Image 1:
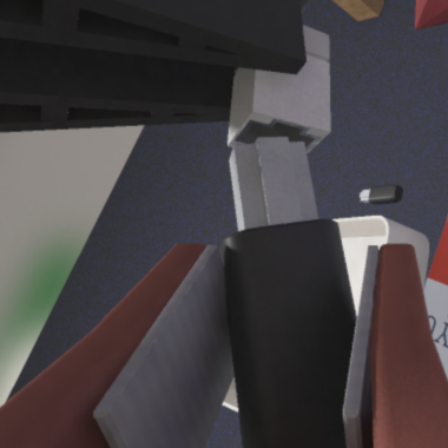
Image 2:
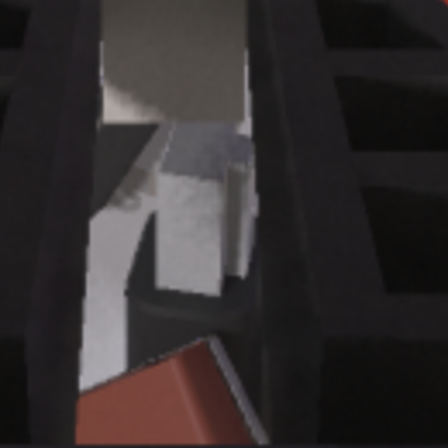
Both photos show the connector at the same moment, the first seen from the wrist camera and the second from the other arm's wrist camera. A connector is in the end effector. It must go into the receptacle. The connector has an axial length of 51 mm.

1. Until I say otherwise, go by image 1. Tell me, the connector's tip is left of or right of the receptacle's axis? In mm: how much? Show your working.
Tip at (266, 150), receptacle at (278, 138)
Gap along the axis ≈ 4.3 mm
Pushed straight in, it lands at (267, 128)
Its miss has a component of 11.1 px left
Scale that way ≈ 5.74 px/mm
Offset = 11.1 / 5.74 = 1.9 mm
Answer: 1.9 mm left

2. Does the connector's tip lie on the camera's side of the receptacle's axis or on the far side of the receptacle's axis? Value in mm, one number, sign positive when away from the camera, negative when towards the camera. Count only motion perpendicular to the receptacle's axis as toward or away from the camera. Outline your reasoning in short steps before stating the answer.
Image 1: tip at (266, 150), receptacle at (278, 138)
Image 2: tip at (199, 143), receptacle at (174, 92)
Let g be the gap along the axis, d the offset away from image 1's camera, and s the offset to the right in image 1
s ≈ -1.9 mm
In image 1 it looks 2.1 mm out along the axis: 0.88 g + 0.48 d + 0.01 s = 2.1
In image 2 it looks 2.6 mm across the axis (right is positive): -0.94 d + 0.34 s = 2.6
Solving: g = 4.3 mm, d = -3.5 mm
Answer: -3.5

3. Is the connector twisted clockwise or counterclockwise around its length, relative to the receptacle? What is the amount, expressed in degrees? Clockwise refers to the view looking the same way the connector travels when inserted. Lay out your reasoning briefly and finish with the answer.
Across its tip, its midline runs from (231, 151) to (299, 148)
Matched to the receptacle, that would run from (232, 149) to (297, 151)
So it's rolled about 11° counterclockwise
Answer: 11 degrees counterclockwise

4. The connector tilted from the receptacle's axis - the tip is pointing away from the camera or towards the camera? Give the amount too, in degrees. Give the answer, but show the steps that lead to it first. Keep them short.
If it were straight, the connector would be seen about 63° from end-on
It's seen about 67° from end-on
Its tail end leans 67 - 63 = 4° away from the camera, so its tip points towards the camera
Answer: 4 degrees towards

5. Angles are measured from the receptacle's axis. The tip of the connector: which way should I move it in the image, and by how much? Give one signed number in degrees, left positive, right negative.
-11°
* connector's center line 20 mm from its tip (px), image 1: (284, 263)
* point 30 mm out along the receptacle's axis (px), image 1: (271, 305)
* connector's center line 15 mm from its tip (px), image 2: (197, 255)
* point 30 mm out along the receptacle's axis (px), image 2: (173, 344)
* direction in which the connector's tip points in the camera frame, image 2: [0.00, -0.87, -0.50]
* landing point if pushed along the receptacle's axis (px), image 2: (200, 104)
